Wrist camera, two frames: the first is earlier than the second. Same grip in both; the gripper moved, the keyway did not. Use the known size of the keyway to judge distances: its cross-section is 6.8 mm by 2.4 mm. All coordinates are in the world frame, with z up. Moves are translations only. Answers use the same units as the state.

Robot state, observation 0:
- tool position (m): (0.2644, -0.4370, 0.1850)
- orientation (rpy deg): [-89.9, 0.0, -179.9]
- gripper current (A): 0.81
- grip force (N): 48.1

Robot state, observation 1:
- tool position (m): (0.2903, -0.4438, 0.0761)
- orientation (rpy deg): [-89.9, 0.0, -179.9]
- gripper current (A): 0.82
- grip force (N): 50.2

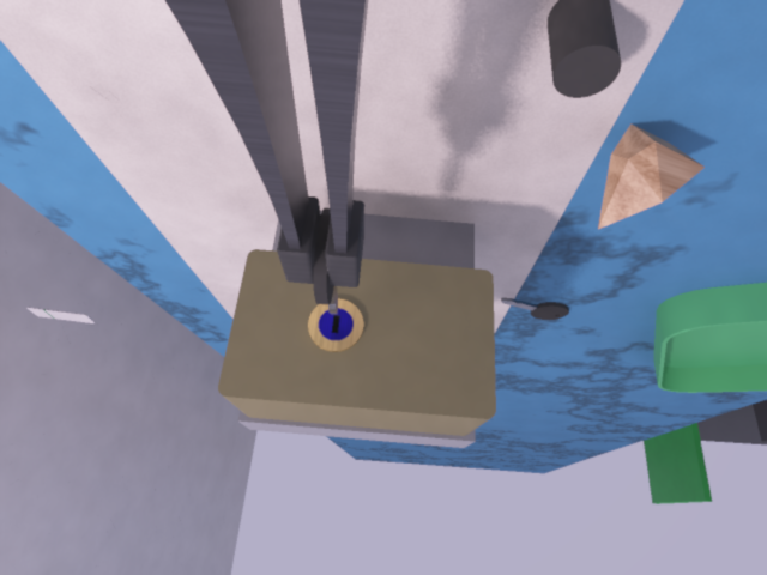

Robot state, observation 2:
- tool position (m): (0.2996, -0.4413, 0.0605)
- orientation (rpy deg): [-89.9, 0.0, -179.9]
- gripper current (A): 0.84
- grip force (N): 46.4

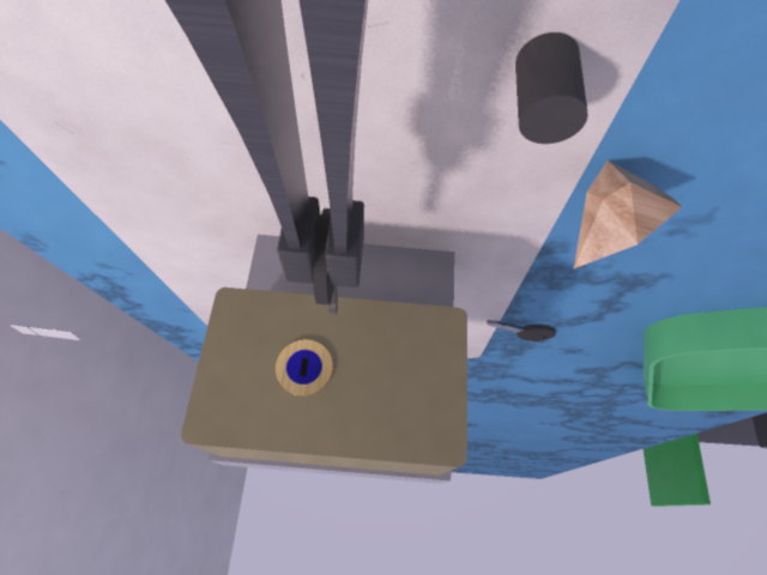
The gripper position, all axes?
(0.2996, -0.4413, 0.0605)

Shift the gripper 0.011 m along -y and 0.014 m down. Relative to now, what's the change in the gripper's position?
(0.0000, -0.0110, -0.0140)

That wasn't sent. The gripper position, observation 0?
(0.2644, -0.4370, 0.1850)
